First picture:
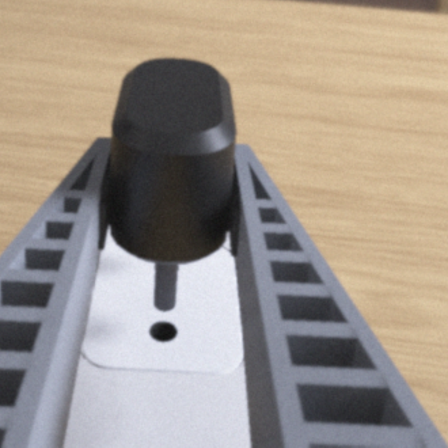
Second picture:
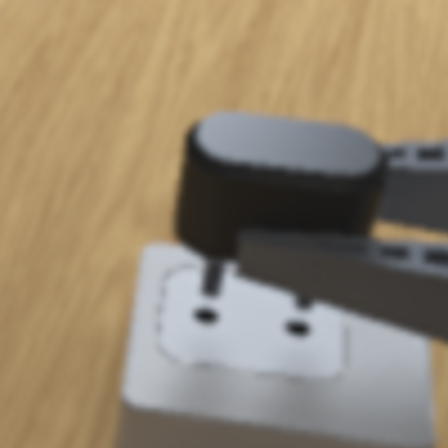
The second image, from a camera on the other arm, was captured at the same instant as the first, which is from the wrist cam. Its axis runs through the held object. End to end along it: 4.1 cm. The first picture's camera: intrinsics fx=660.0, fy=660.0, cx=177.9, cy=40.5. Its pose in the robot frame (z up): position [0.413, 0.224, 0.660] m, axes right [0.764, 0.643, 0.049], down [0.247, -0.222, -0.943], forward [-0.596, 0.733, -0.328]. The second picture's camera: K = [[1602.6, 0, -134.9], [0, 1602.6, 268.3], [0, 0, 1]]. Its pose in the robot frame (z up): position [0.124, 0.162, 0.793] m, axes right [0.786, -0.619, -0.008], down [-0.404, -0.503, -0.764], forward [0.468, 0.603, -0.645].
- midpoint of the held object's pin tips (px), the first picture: [166, 272]
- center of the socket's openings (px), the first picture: [165, 297]
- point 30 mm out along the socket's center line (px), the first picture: [171, 170]
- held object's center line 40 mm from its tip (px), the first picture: [175, 93]
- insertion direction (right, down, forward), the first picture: [-0.05, 0.94, 0.33]
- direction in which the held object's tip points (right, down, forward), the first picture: [-0.05, 0.94, 0.33]
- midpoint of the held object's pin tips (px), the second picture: [256, 300]
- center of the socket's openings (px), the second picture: [251, 321]
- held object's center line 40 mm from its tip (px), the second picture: [287, 144]
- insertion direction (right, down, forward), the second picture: [0.01, 0.76, 0.65]
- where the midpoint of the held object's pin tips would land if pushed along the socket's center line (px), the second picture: [251, 322]
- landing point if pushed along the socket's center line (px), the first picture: [164, 297]
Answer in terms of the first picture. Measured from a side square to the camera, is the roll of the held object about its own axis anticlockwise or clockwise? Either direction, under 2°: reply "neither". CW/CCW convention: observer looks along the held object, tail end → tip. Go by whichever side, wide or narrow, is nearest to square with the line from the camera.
neither
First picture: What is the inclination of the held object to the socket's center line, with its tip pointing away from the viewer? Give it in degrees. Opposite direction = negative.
0
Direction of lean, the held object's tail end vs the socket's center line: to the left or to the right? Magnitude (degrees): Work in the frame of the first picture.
0°
